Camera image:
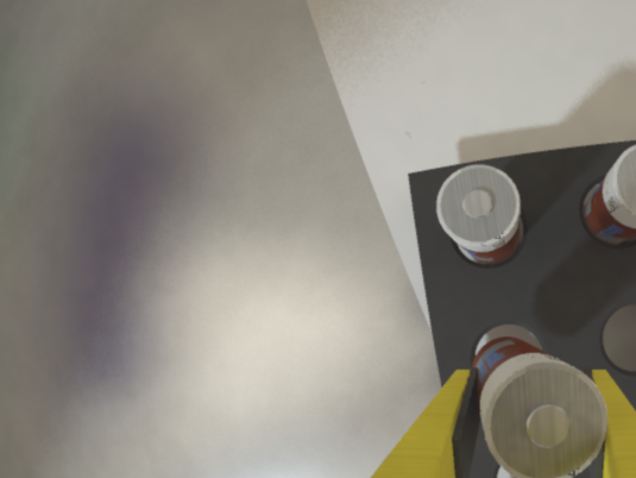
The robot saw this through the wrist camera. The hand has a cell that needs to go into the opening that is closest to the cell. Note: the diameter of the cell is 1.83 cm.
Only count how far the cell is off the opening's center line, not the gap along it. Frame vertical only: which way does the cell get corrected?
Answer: Toward the top
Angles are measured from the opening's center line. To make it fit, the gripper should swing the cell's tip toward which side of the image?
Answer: Right
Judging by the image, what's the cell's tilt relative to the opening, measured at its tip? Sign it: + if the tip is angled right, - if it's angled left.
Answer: -6.2°
